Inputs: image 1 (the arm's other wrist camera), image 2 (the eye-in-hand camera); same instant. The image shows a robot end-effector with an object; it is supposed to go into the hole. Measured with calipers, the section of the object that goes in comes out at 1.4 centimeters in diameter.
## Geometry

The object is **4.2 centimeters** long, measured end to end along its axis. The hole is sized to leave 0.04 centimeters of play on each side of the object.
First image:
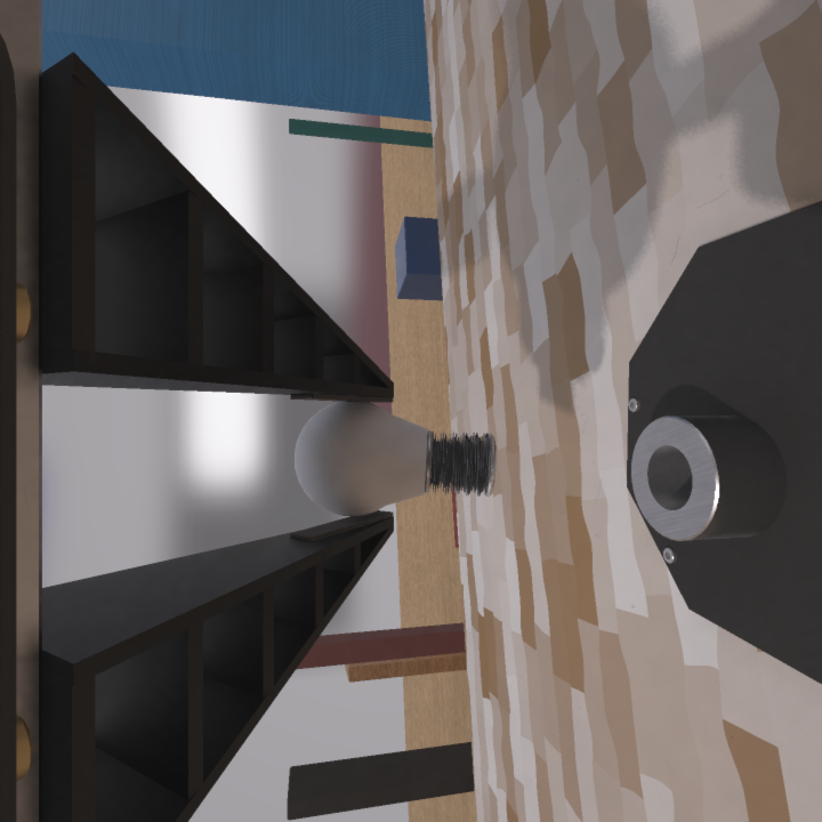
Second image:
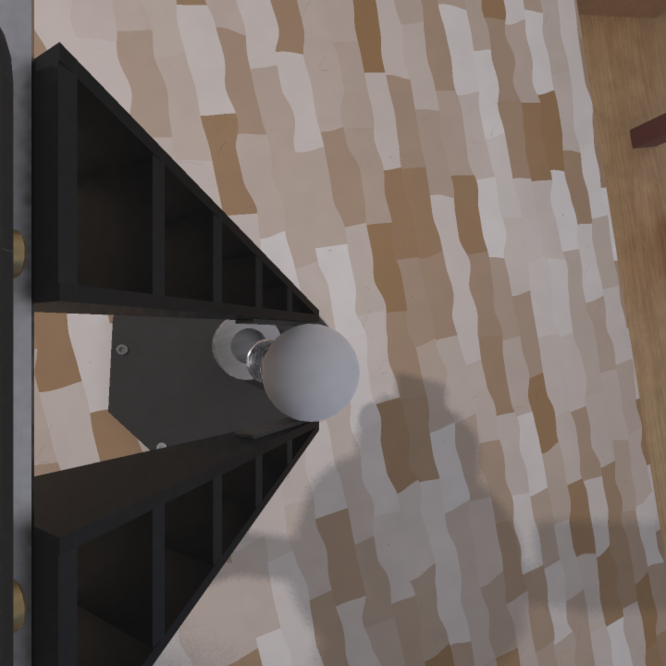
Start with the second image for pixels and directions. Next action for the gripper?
Swing the object's rear end 13° left and 3° up in the image, pivoting on its leading end. Shift the object 4.0 mm up in the image. Then guide it straight in.
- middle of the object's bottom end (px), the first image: [491, 465]
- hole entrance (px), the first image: [668, 477]
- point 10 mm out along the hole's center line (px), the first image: [629, 479]
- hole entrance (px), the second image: [249, 346]
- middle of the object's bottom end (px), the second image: [266, 360]
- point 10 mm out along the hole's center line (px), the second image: [252, 346]
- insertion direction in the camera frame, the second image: [-0.32, 0.01, 0.95]
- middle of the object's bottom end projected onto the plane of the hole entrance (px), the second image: [248, 355]
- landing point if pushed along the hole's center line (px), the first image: [669, 460]
